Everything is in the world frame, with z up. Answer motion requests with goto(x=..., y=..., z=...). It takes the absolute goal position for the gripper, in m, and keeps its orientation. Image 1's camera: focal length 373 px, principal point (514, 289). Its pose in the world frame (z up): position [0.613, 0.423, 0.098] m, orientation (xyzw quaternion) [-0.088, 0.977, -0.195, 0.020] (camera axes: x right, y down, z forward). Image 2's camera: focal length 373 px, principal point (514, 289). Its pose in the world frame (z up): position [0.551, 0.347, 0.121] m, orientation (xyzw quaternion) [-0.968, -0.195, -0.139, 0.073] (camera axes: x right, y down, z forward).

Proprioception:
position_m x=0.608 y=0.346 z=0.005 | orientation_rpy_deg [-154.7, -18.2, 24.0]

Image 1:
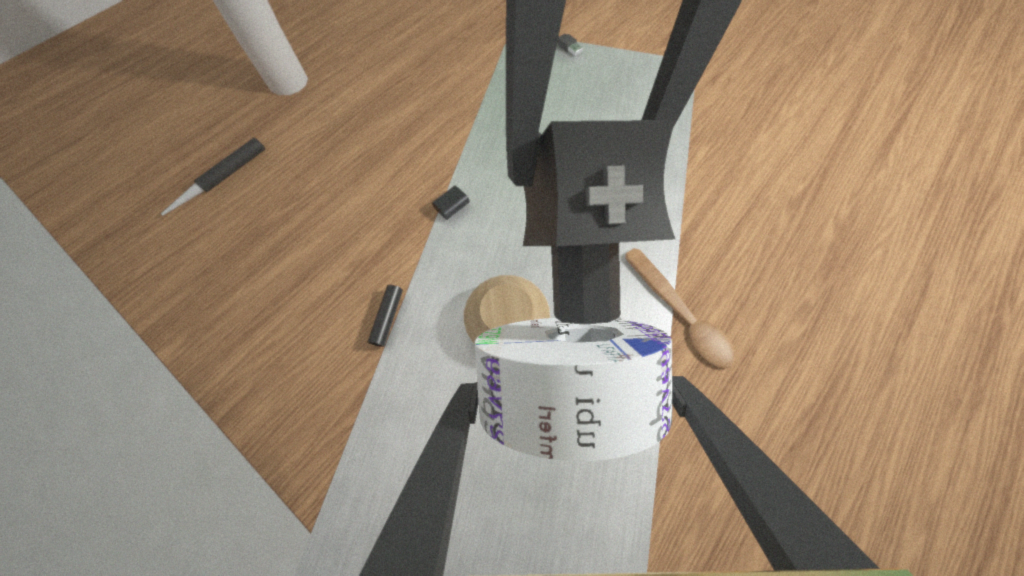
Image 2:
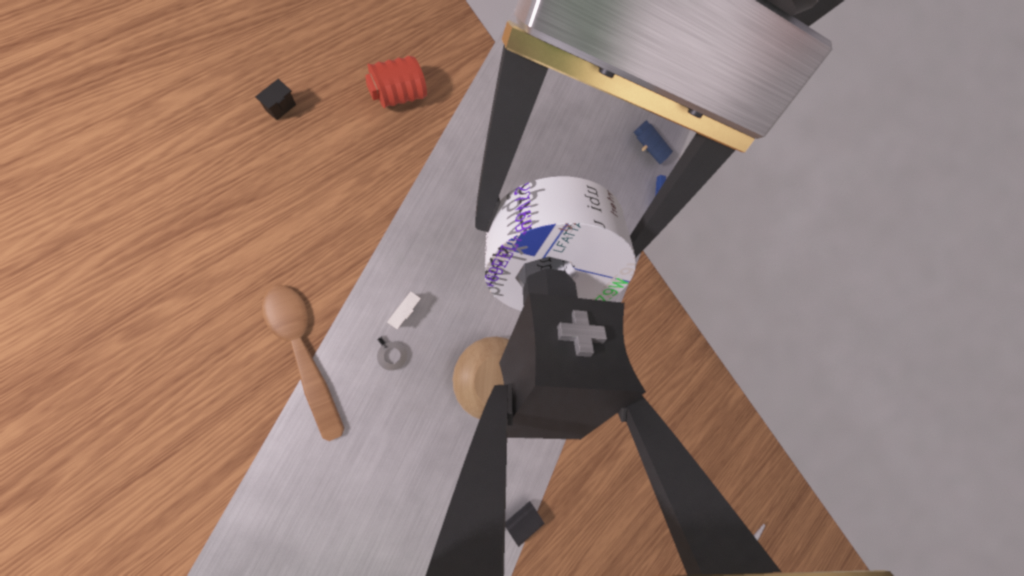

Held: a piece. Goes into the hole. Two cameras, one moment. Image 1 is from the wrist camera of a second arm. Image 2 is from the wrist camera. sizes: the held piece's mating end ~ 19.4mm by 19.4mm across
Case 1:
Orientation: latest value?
[-154.7, -18.2, 24.0]
